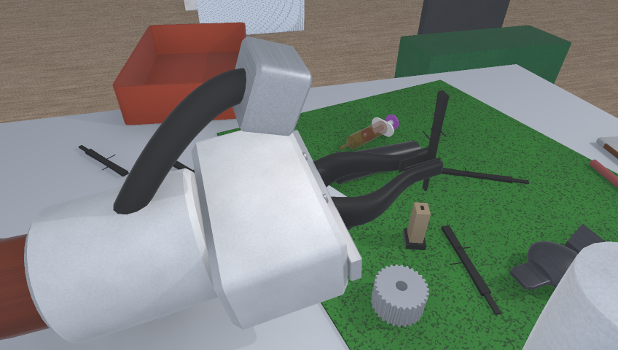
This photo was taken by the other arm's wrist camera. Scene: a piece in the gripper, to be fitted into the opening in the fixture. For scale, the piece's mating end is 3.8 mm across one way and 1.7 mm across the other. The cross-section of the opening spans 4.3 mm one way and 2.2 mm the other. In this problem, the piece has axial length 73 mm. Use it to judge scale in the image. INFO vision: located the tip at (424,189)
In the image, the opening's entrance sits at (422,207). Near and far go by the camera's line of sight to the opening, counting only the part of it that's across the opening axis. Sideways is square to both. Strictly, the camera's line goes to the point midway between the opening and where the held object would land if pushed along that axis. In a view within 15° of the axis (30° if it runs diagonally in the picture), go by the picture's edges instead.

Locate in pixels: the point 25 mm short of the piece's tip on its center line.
(430,161)
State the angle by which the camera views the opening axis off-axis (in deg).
50
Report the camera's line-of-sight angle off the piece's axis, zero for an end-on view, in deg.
43
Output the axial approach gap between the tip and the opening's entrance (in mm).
15.7
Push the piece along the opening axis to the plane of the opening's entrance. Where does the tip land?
(420,207)
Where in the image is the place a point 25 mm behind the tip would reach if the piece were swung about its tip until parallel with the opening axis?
(432,157)
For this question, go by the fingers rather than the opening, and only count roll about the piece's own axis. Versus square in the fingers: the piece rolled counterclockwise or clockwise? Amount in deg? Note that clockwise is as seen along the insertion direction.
Can't tell exactly from this view: probably between 56° clockwise and 9° counterclockwise. A closer look or another angle would help.
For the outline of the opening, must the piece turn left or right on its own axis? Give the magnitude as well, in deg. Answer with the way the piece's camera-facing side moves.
Hard to tell from this view: probably between 75° left and 11° left. I'd look again from closer, or from another side.
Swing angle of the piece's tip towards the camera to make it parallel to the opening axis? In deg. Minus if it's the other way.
10
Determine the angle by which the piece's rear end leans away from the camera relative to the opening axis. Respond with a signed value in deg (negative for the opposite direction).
-10
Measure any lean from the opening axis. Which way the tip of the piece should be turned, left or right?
It should be turned to the left.
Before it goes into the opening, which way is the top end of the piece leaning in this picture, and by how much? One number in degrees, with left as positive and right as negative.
2°
